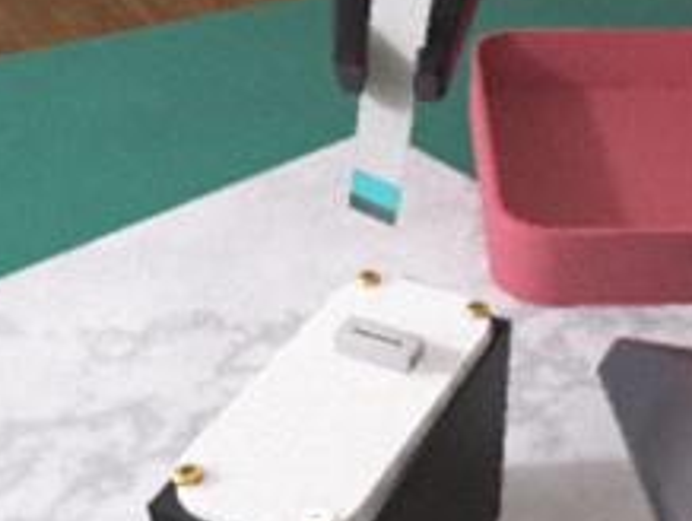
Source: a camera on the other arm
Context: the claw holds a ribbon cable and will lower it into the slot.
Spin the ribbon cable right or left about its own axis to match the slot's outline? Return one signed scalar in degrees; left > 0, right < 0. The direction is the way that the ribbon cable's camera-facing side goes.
-1
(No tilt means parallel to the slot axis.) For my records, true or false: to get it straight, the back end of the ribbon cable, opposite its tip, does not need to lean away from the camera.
False
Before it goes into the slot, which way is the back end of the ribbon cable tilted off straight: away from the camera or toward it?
The back end is tilted 5° toward the camera.
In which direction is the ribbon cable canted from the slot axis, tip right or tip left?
Left
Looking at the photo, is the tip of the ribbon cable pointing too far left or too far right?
It's pointing too far left.
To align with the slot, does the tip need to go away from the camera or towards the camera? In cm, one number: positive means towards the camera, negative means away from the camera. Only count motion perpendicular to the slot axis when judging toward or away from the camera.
0.15
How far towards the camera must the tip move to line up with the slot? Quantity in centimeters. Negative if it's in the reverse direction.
0.15
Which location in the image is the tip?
(371, 216)
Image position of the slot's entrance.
(378, 335)
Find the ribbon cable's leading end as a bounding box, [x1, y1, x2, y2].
[348, 206, 395, 227]
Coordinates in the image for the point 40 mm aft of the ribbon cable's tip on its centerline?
(396, 38)
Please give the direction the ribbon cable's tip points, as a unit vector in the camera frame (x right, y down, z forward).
[-0.16, 0.70, 0.70]
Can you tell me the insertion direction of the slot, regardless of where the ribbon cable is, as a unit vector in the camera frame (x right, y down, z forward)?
[-0.01, 0.76, 0.65]
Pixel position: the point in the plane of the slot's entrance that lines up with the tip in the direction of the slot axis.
(376, 332)
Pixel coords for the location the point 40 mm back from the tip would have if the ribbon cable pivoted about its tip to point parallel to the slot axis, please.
(363, 27)
